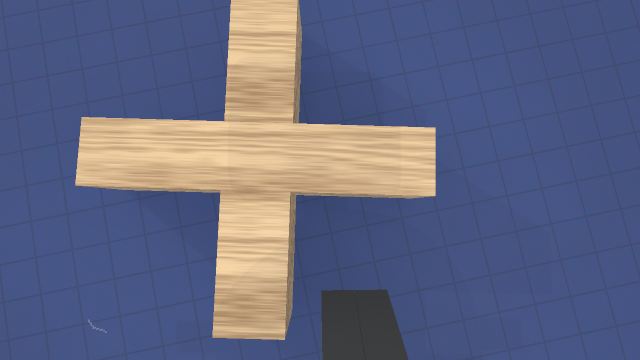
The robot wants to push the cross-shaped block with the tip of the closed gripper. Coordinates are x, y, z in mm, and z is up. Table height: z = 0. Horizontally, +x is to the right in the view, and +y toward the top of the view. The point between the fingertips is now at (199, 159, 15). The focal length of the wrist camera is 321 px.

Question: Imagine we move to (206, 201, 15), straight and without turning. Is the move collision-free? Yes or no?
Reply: No

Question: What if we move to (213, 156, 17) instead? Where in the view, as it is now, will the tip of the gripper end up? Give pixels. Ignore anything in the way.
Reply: (401, 320)

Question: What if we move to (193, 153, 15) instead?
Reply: (335, 326)
